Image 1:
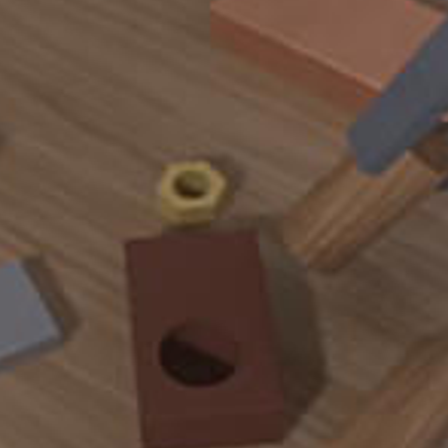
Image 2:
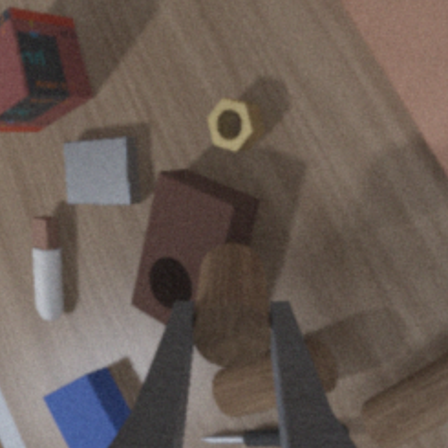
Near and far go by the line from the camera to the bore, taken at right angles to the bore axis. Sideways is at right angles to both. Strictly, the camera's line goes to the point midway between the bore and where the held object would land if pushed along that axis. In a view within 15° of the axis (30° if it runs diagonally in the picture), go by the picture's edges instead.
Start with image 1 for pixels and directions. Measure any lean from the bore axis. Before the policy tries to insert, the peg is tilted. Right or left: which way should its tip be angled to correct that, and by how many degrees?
Right, 34.4 degrees
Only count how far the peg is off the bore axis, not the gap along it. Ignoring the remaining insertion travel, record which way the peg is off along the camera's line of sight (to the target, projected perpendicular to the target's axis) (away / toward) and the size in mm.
Away, 30.5 mm
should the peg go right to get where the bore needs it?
no
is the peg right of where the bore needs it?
yes
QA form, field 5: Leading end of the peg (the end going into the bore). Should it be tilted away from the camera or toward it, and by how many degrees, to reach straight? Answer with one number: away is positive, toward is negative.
6.1°
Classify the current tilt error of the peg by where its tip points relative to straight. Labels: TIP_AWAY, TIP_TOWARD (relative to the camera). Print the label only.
TIP_TOWARD
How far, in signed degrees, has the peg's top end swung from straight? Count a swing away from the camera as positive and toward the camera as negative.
+6.1°
